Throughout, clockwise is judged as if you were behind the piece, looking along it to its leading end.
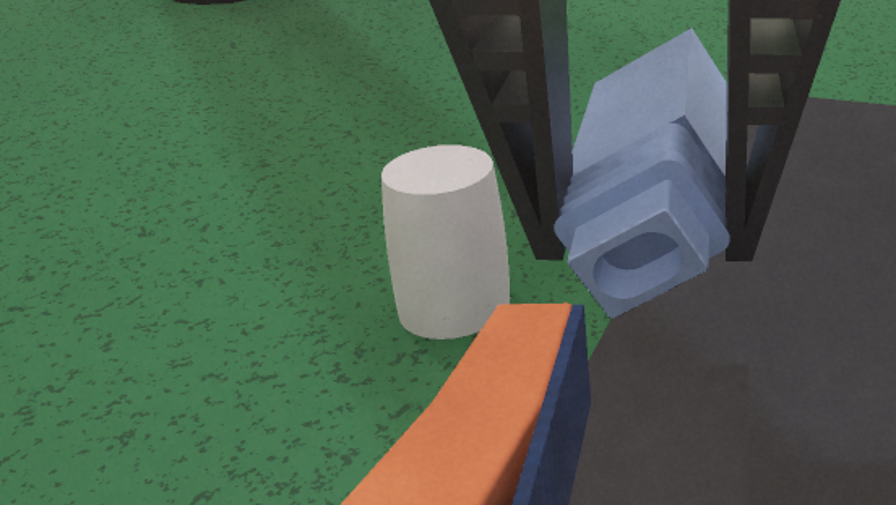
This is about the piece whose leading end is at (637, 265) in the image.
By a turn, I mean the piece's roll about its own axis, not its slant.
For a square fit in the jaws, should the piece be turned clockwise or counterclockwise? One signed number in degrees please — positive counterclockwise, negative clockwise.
31
